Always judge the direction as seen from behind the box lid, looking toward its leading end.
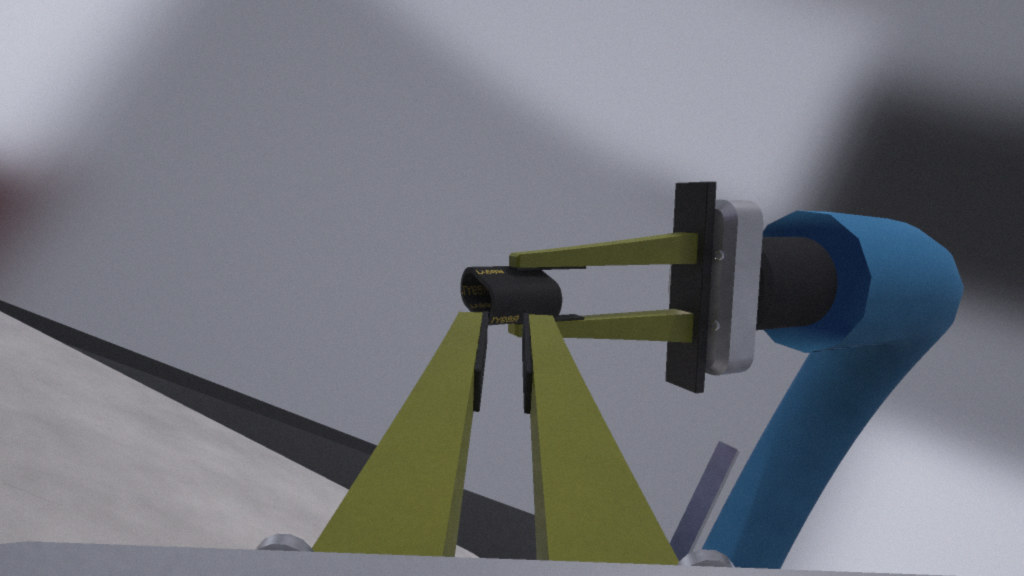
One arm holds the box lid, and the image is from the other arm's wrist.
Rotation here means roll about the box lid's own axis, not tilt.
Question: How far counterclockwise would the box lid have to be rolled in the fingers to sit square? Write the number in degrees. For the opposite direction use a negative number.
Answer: -19
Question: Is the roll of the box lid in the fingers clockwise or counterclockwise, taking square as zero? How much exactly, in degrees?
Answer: 19 degrees counterclockwise
